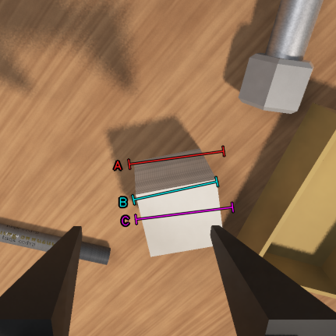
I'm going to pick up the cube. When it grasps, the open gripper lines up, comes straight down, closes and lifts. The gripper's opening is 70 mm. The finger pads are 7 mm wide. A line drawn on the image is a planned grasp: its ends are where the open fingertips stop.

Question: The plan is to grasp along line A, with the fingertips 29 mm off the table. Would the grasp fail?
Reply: Yes
